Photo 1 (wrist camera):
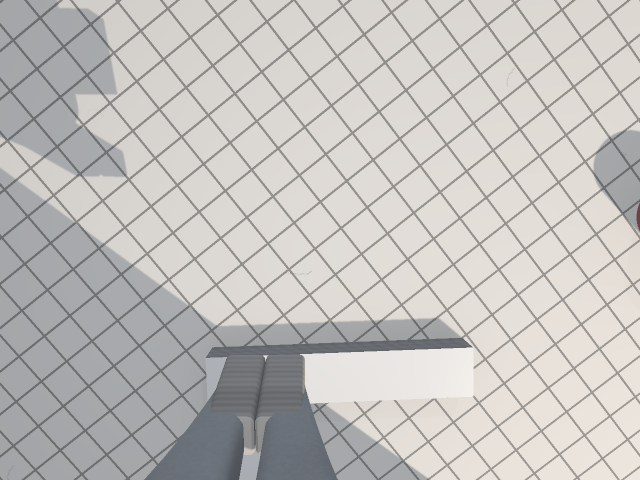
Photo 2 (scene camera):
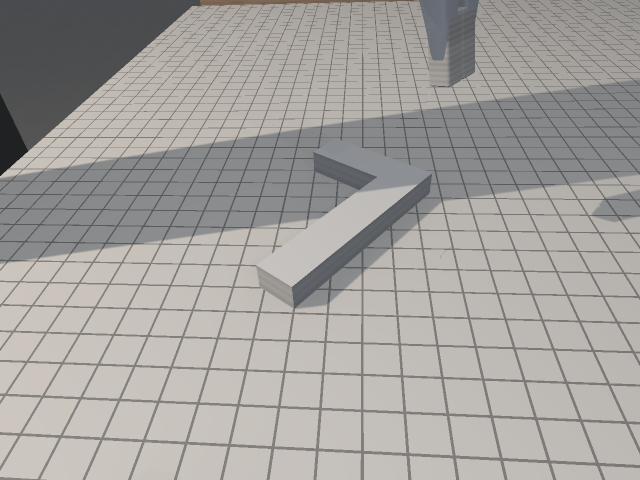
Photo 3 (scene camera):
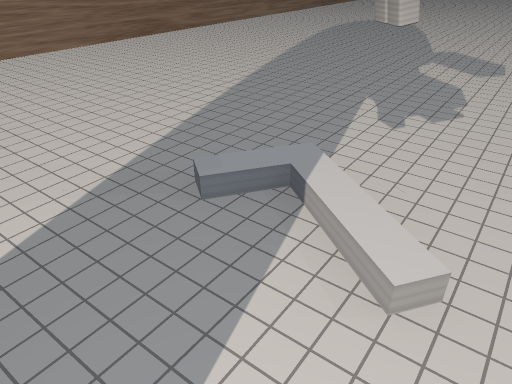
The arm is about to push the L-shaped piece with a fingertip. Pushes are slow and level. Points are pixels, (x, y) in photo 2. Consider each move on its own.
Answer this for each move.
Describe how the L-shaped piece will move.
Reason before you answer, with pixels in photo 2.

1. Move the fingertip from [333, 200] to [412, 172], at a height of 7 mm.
Center of mass: [354, 205]
Looking along the push, its line passes 7 mm left of the center of mass.
Pushing on the left turns it clockwise.
Answer: It slides, and turns clockwise by about 15° (seen from above).

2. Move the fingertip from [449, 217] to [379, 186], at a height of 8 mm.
Center of mass: [354, 205]
Looking along the push, its line passes 19 mm right of the center of mass.
Pushing on the right turns it counterclockwise.
Answer: It slides, and turns counterclockwise by about 20° (seen from above).

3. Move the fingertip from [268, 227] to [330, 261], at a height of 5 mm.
Center of mass: [354, 205]
Looking along the push, its line passes 38 mm right of the center of mass.
Pushing on the right turns it counterclockwise.
Answer: It slides, and turns counterclockwise by about 20° (seen from above).
